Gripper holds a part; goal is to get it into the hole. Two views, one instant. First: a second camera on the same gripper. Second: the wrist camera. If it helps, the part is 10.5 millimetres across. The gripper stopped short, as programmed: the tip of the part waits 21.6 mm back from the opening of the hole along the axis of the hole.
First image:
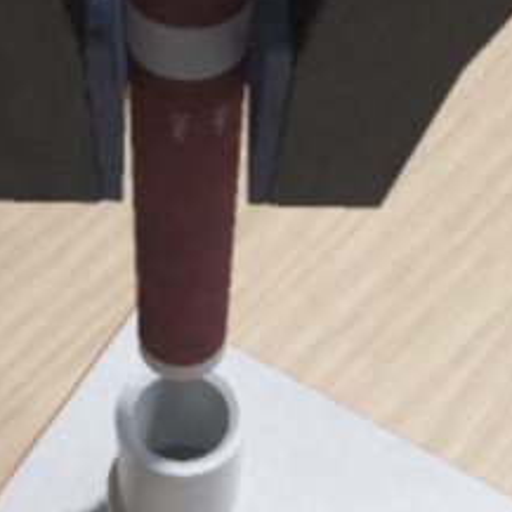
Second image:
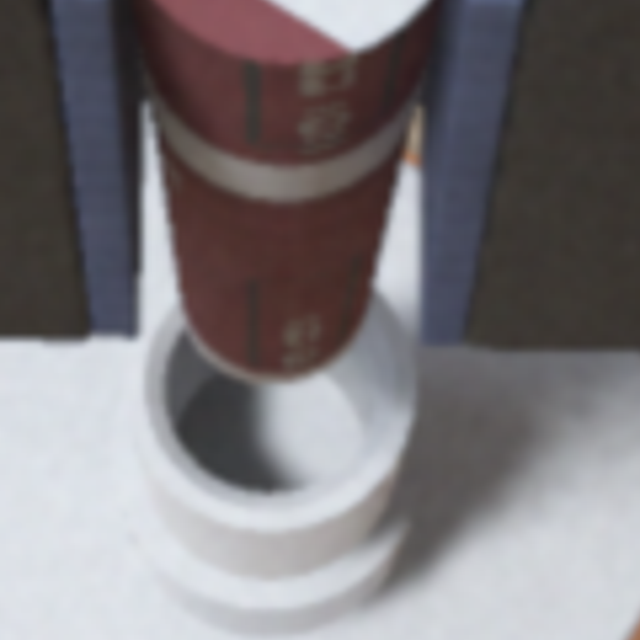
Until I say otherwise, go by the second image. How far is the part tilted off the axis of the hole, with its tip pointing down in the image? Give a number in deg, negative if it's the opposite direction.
-3

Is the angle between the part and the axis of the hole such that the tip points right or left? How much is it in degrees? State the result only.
0°
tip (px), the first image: (182, 342)
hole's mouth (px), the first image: (181, 413)
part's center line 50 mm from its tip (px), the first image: (188, 29)
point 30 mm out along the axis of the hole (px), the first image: (184, 297)
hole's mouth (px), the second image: (269, 385)
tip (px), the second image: (274, 288)
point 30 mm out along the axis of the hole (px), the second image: (271, 274)
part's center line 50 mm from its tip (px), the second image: (283, 55)
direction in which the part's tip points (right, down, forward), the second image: [-0.01, 0.00, 1.00]
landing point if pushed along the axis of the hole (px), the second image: (272, 366)
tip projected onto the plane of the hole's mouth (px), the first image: (180, 421)
